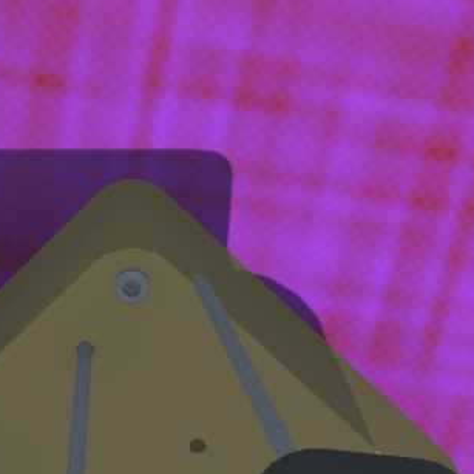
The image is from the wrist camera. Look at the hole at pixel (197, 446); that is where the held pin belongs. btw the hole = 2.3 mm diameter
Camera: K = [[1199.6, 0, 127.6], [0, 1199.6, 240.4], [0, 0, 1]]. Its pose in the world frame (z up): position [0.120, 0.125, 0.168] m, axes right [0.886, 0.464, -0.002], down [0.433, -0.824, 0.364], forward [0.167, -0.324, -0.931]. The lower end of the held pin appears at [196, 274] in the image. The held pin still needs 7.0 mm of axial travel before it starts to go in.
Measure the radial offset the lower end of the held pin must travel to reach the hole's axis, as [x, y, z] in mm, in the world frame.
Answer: [14.0, -24.3, 0.0]
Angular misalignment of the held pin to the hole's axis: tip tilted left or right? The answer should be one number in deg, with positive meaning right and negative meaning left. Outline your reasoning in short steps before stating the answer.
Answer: Tip at [196, 274]
30 mm back along its center line: [253, 386]
If it were straight, that would be at [212, 394]
The difference has a component of 41.8 px right
At about 10.32 px/mm, that's 41.8 / 10.32 = 4.1 mm
Its back end leans asin(4.1 / 30) = 8° that way, so its tip points left
Answer: -8
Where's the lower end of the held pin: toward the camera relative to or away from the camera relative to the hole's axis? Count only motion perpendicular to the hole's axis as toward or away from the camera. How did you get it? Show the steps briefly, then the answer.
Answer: Tip at [196, 274], hole at [197, 446]
Gap along the axis ≈ 7.0 mm
Pushed straight in, it lands at [193, 252]
Its miss has a component of 192.6 px toward the camera
Scale that way ≈ 6.89 px/mm
Offset = 192.6 / 6.89 = 28.0 mm
Answer: Toward
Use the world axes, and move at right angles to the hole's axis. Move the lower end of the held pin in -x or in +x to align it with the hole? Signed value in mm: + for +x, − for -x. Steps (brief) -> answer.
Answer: Move right ≈ -2.3 mm, along [0.82, 0.57, 0.00]
Move away from the camera ≈ 28.0 mm, along [0.57, -0.82, 0.00]
x: -2.3 × 0.82 + 28.0 × 0.57 = 14.1 mm
Answer: 14.1
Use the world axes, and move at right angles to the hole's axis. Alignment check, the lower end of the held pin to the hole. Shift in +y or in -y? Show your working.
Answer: Move right ≈ -2.3 mm, along [0.82, 0.57, 0.00]
Move away from the camera ≈ 28.0 mm, along [0.57, -0.82, 0.00]
y: -2.3 × 0.57 + 28.0 × -0.82 = -24.3 mm
Answer: -y
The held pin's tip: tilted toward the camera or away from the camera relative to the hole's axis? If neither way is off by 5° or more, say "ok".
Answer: ok
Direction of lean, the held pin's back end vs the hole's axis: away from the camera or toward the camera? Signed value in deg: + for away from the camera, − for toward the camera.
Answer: -1
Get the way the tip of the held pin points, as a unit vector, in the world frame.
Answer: [-0.11, -0.09, -0.99]
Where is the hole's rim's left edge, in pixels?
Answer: [189, 446]
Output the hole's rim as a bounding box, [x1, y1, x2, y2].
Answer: [189, 438, 205, 453]
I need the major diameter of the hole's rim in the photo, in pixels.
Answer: 17 px
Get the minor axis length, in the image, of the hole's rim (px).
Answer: 14 px
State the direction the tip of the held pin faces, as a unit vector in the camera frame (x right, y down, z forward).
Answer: [-0.13, -0.34, 0.93]
